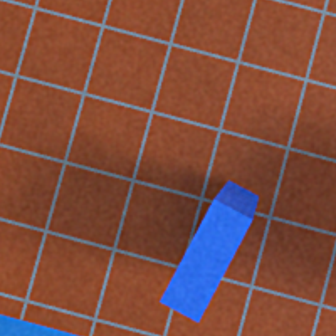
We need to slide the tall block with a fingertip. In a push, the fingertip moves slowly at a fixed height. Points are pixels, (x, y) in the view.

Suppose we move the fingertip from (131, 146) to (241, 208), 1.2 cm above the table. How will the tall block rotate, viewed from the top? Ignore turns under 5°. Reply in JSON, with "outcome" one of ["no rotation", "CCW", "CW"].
{"outcome": "CW"}
